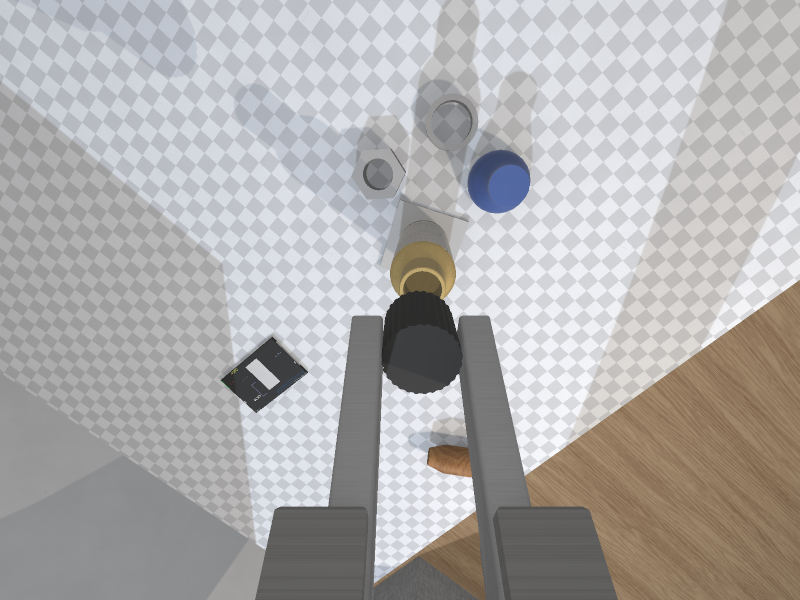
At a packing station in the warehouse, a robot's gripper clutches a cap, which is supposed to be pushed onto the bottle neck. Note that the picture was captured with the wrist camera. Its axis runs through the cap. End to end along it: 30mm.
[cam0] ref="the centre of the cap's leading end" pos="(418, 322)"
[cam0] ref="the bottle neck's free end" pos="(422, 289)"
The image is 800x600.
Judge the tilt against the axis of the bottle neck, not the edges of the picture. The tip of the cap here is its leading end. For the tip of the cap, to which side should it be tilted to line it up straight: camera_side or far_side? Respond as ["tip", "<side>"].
["tip", "far_side"]

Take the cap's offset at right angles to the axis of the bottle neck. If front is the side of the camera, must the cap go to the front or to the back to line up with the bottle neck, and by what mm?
To the front, 2 mm.

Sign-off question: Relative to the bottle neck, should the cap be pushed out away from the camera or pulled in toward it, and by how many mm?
In toward the camera, 2 mm

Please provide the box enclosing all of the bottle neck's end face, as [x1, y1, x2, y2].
[399, 268, 445, 311]

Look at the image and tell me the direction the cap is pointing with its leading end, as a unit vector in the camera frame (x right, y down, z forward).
[0.00, -0.39, 0.92]

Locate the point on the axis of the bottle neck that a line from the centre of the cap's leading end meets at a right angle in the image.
(421, 316)

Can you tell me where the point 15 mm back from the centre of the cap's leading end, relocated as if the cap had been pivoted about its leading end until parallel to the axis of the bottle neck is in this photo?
(418, 337)

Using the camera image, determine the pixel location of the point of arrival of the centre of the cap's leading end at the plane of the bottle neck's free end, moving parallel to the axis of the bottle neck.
(419, 294)
